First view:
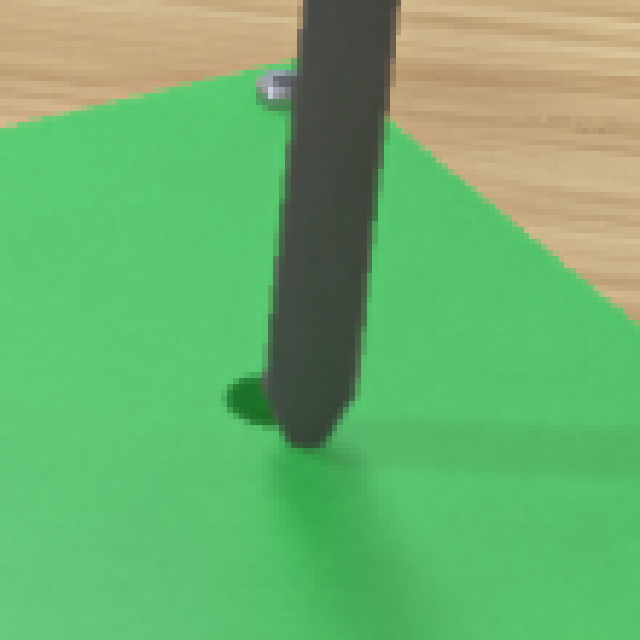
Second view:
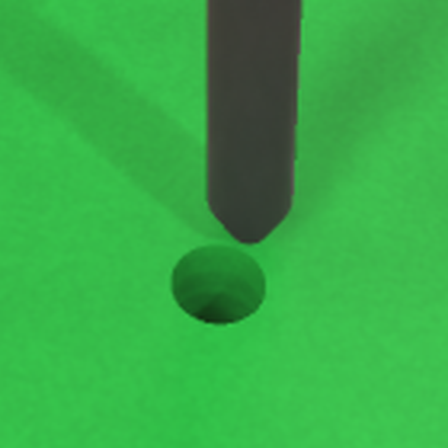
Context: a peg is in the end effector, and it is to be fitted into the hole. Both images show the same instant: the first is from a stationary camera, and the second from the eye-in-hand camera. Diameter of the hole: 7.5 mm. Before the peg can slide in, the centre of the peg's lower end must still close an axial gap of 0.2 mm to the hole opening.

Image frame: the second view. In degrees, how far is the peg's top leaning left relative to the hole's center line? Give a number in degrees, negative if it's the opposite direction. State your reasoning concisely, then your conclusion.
Tip at (249, 228)
20 mm back along its center line: (253, 60)
If it were straight, that would be at (266, 61)
The difference has a component of 13.9 px left
At about 13.66 px/mm, that's 13.9 / 13.66 = 1.0 mm
Its top leans asin(1.0 / 20) = 3° that way, so its tip points right
=> 3

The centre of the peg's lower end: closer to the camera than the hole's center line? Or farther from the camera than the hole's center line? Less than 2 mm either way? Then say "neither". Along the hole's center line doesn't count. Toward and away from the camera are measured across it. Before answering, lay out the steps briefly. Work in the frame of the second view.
The second view: tip at (249, 228), hole at (218, 283)
The first view: tip at (304, 438), hole at (275, 400)
Let g be the gap along the axis, d the offset away from the second view's camera, and s the offset to the right in the second view
s ≈ 2.0 mm
In the second view it looks 4.6 mm out along the axis: 0.58 g + 0.81 d - 0.01 s = 4.6
In the first view it looks -2.6 mm out along the axis: 0.86 g - 0.38 d - 0.35 s = -2.6
Solving: g = 0.2 mm, d = 5.5 mm
=> Farther
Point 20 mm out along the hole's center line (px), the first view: (290, 154)
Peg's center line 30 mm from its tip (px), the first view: (345, 57)
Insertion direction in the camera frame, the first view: [-0.07, 0.92, 0.39]
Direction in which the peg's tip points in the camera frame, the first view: [-0.11, 0.93, 0.35]
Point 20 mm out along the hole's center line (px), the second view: (233, 117)
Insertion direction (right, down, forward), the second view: [-0.04, 0.74, 0.67]
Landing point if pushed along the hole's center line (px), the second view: (248, 230)
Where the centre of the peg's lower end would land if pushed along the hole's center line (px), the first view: (304, 441)

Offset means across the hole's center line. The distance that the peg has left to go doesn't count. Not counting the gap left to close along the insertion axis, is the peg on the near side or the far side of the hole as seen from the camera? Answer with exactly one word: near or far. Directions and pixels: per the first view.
near

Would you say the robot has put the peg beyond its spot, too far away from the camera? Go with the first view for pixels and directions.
No
